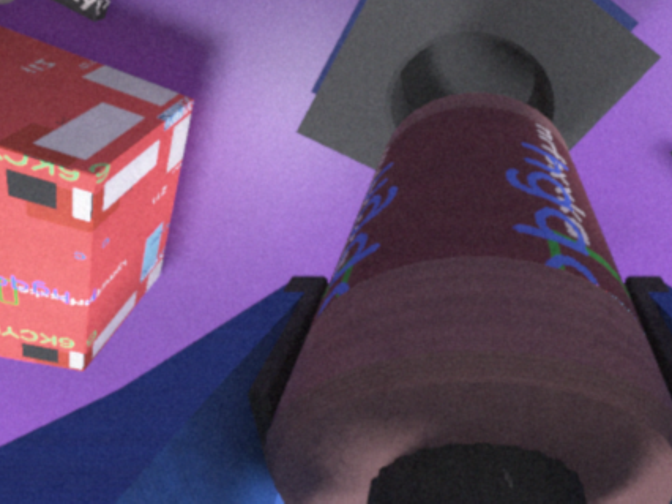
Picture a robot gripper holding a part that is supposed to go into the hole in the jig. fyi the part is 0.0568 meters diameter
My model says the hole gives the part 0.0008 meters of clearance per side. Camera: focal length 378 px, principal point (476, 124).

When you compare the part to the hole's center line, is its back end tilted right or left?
left
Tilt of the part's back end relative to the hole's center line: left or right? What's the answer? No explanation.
left
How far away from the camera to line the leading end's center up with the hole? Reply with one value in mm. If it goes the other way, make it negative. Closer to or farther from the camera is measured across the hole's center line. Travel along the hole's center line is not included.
-4.1
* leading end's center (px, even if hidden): (476, 176)
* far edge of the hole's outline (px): (474, 176)
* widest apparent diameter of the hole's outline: 159 px
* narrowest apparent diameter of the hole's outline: 139 px
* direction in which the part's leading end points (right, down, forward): [0.00, -0.46, 0.89]
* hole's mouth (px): (470, 114)
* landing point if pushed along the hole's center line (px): (473, 124)
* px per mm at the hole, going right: 2.7
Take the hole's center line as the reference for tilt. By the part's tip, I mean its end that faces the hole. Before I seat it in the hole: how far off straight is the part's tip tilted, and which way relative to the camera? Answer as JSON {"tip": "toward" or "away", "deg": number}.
{"tip": "away", "deg": 3.9}
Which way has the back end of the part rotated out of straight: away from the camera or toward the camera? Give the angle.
Toward the camera, 3.9°
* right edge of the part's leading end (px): (563, 172)
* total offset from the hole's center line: 4.2 mm
